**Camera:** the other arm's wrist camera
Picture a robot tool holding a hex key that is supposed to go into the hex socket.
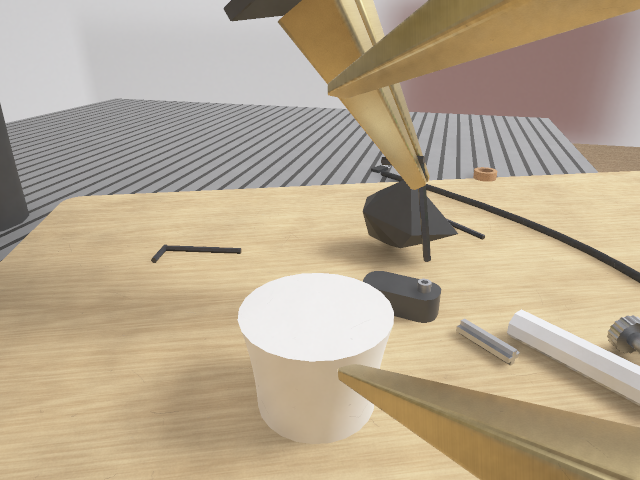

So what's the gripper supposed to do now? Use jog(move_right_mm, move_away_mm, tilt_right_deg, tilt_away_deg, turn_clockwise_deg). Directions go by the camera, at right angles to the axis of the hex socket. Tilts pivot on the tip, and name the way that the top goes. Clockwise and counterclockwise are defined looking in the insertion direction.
jog(-0.1, -0.1, 9, 2, 0)
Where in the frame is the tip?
[427, 260]
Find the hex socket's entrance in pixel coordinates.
[424, 282]
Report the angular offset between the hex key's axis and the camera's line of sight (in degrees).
62.0
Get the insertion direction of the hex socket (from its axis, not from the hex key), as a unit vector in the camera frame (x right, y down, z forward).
[0.00, 0.91, 0.42]
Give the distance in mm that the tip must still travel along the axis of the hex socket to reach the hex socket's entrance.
14 mm
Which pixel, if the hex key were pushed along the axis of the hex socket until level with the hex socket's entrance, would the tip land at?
[424, 282]
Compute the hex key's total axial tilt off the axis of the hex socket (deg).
9.1
